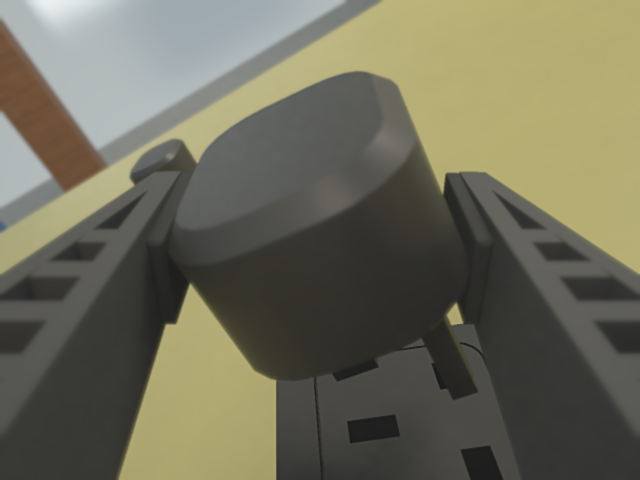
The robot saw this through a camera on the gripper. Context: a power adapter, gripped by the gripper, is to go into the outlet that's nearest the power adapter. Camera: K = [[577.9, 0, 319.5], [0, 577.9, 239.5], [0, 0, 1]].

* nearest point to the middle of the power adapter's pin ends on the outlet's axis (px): (408, 361)
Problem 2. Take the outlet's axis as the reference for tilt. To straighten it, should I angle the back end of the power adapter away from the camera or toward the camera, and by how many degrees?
Away from the camera, 2 degrees
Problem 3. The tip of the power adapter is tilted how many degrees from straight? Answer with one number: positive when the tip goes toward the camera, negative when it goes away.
-2°
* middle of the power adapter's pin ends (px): (397, 354)
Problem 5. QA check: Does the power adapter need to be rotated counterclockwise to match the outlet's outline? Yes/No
Yes
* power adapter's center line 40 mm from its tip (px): (294, 165)
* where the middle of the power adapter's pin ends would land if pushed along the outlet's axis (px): (402, 415)
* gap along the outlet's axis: 15.4 mm
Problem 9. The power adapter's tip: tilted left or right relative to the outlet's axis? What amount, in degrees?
right, 18°
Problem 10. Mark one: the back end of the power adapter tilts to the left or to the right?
left
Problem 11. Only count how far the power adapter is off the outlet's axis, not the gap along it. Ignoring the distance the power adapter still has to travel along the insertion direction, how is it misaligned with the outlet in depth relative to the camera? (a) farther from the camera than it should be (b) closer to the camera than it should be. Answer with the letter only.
a
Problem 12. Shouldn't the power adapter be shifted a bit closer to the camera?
Yes
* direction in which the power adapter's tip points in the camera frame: [0.43, 0.77, 0.47]
